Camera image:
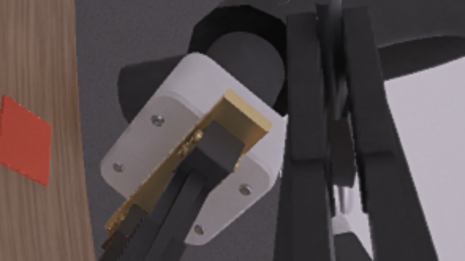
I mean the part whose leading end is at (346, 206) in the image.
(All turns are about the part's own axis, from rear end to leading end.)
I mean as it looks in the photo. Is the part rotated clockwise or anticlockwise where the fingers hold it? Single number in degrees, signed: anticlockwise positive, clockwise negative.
-17

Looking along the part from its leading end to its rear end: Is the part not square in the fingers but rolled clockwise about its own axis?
no

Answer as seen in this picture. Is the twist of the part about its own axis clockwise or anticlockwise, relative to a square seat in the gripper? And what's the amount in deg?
clockwise, 17 degrees

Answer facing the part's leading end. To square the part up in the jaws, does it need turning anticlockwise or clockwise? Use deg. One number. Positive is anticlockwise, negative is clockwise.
-17
